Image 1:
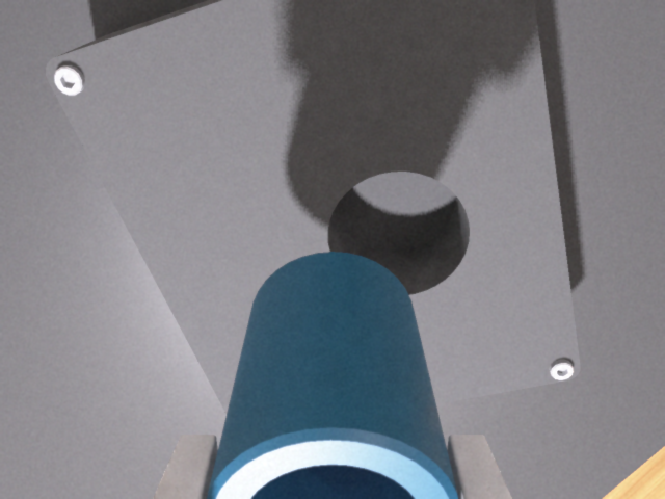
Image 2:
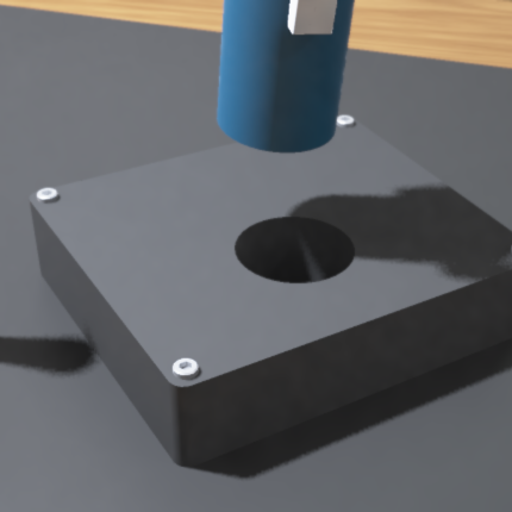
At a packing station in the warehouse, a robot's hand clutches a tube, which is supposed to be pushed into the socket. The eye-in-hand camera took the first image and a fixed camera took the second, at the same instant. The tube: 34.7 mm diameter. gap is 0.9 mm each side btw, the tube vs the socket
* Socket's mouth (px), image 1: [398, 237]
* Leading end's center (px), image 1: [332, 325]
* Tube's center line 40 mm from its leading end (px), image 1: [332, 477]
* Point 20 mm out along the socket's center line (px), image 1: [402, 279]
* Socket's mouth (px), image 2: [294, 248]
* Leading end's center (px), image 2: [276, 122]
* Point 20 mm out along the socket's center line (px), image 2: [297, 190]
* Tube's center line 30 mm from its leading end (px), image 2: [286, 22]
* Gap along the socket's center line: 34.3 mm
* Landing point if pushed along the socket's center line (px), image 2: [274, 223]
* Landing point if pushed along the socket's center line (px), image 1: [339, 245]

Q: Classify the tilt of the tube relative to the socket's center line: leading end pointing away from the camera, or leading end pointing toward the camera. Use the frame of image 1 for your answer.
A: Away

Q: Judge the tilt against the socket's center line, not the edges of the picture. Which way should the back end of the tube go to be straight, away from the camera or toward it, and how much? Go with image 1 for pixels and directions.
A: Away from the camera, 3 degrees.

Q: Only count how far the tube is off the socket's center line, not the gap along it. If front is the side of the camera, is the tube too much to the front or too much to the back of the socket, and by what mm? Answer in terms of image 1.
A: Too much to the back, 2.2 mm.

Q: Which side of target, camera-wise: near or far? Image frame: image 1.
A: Far.

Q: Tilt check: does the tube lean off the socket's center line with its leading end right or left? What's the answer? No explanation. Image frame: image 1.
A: Left

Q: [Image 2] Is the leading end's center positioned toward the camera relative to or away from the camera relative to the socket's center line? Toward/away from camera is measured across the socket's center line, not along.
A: Away

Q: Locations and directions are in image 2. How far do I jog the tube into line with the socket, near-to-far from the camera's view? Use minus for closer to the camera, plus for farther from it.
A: -14.0 mm
